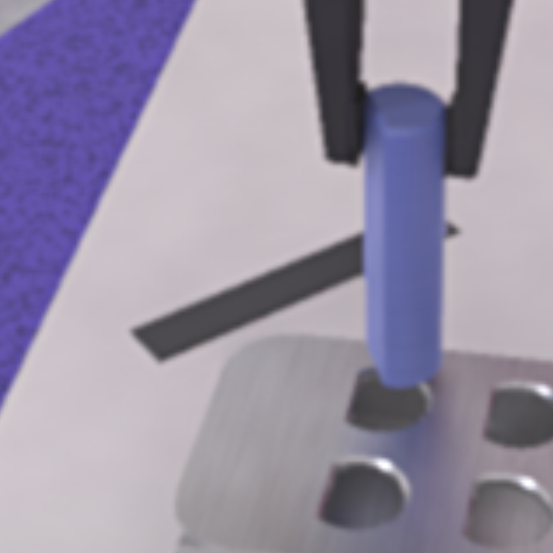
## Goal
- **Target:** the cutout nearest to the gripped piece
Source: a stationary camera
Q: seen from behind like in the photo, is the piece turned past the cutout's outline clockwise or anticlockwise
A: anticlockwise
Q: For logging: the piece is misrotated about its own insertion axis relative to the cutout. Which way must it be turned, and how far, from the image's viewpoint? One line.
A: clockwise 25 degrees
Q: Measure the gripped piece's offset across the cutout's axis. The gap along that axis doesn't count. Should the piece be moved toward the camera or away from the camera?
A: toward the camera
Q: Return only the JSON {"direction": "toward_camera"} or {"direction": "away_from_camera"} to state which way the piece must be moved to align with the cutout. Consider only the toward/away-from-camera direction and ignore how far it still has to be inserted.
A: {"direction": "toward_camera"}
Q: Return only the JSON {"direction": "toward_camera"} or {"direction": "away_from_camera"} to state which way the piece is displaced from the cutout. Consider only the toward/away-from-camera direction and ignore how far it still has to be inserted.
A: {"direction": "away_from_camera"}
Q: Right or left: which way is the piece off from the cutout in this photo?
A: It's off to the right.
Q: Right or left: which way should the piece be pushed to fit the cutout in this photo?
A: It should be pushed to the left.
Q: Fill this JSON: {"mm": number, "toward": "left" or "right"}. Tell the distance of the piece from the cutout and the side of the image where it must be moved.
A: {"mm": 4.0, "toward": "left"}
